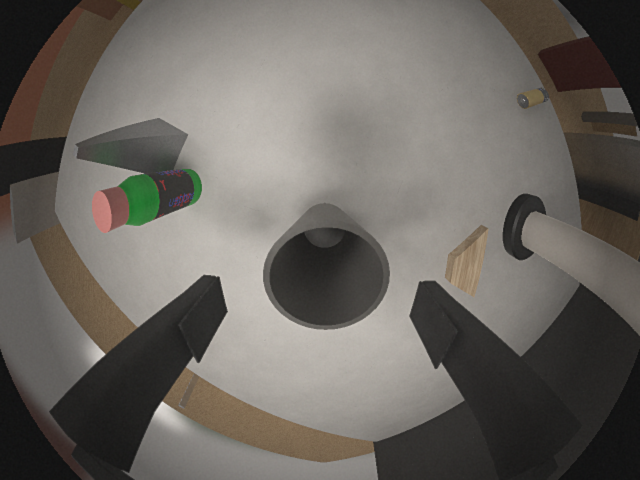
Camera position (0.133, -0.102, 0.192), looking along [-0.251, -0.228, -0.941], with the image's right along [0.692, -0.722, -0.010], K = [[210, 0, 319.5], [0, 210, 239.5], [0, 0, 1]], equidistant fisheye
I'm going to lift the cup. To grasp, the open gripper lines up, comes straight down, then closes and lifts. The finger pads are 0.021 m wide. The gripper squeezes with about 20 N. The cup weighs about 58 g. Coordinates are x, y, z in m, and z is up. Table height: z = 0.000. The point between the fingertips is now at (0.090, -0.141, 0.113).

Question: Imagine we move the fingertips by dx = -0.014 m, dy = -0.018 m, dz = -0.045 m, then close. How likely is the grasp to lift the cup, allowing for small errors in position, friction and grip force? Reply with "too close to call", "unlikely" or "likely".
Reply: too close to call

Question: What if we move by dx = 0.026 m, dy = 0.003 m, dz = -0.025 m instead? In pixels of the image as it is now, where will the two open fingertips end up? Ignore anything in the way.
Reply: (262, 237) and (428, 241)

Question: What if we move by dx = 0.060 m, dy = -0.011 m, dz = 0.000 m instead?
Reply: (326, 223) and (502, 232)
